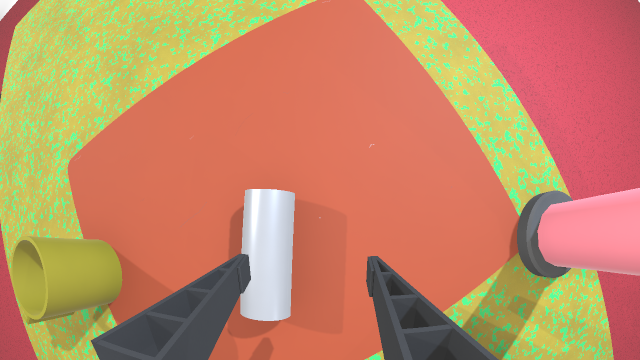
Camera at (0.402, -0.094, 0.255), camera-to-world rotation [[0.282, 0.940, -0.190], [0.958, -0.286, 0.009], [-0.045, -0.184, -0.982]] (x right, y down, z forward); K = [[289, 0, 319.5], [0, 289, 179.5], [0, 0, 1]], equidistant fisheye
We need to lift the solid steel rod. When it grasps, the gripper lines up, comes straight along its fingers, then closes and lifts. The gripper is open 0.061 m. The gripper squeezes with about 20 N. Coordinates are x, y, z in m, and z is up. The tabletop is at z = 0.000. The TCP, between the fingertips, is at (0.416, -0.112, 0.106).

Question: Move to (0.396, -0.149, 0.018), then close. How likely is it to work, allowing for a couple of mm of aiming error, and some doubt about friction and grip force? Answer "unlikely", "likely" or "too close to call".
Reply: likely

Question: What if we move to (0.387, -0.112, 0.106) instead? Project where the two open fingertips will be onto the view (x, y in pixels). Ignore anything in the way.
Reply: (236, 214) and (350, 215)

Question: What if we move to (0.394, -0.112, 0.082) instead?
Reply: (251, 228) and (351, 229)

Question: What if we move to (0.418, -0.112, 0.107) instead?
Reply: (250, 270) and (368, 273)

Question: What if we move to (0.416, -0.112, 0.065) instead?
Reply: (267, 260) and (359, 261)
